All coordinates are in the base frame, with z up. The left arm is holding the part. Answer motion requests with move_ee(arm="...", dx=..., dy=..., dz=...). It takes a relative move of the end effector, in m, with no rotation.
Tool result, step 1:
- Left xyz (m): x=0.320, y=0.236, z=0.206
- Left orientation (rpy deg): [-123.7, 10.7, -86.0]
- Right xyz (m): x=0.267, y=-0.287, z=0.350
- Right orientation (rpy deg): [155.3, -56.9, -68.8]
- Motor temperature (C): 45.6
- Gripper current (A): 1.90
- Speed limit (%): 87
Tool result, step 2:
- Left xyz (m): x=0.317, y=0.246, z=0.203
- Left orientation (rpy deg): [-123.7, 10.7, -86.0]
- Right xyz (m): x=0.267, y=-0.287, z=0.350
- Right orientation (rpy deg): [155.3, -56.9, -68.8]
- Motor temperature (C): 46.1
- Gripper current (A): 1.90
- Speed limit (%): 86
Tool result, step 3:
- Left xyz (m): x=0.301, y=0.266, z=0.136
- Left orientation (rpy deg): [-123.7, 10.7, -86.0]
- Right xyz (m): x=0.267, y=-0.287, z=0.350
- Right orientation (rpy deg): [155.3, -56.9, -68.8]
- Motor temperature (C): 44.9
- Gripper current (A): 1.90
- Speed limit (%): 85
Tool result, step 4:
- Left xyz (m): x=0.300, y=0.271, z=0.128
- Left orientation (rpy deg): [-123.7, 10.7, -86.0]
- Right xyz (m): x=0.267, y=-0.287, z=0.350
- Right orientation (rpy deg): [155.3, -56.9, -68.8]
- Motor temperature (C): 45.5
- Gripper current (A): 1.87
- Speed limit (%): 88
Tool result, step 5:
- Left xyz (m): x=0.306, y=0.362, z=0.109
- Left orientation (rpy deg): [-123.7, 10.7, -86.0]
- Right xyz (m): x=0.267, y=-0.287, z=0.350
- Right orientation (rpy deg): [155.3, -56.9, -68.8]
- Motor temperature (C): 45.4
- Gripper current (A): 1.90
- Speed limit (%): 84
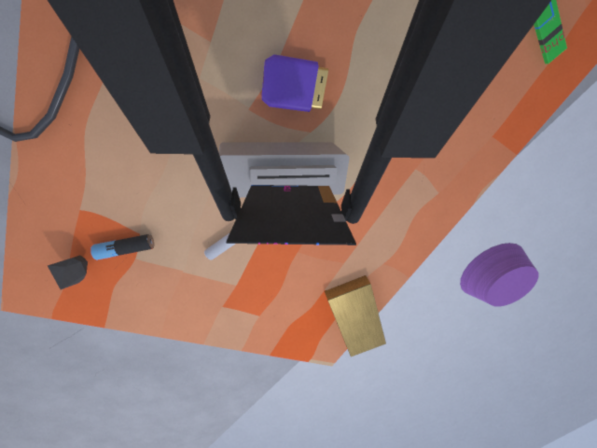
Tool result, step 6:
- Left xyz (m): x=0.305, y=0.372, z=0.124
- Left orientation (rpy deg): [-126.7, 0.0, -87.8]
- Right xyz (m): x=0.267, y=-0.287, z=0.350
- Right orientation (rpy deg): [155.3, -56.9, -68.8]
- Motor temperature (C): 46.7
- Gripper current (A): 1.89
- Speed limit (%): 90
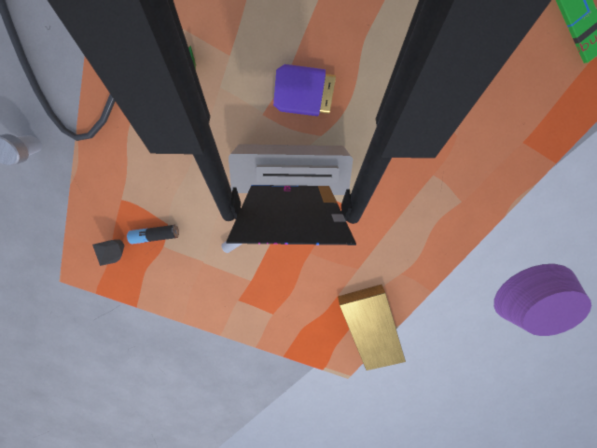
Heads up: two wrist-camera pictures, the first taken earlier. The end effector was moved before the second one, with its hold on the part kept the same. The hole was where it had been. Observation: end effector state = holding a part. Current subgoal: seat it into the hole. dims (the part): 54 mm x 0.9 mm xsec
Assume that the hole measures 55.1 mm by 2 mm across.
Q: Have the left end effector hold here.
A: move_ee(arm="left", dx=0.000, dy=0.000, dz=0.000)

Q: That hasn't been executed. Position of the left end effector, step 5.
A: x=0.306, y=0.362, z=0.109
